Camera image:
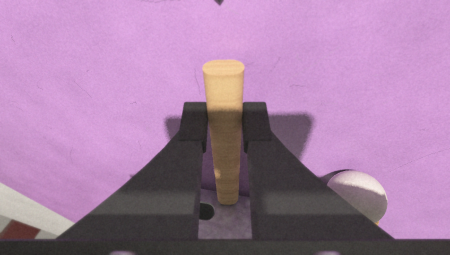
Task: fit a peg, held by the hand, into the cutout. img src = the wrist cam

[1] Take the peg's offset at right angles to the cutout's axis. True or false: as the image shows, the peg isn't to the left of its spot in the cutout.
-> True
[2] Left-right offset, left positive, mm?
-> -16 mm
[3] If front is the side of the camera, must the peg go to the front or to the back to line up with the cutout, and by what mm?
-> To the front, 7 mm.
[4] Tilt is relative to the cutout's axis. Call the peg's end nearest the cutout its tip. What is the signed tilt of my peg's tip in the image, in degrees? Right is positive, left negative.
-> 3°
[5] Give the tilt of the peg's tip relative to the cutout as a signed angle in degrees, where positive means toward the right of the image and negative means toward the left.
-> +3°
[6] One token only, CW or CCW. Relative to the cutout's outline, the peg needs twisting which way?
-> CW
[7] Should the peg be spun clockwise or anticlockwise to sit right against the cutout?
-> clockwise
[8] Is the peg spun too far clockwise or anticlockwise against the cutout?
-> anticlockwise
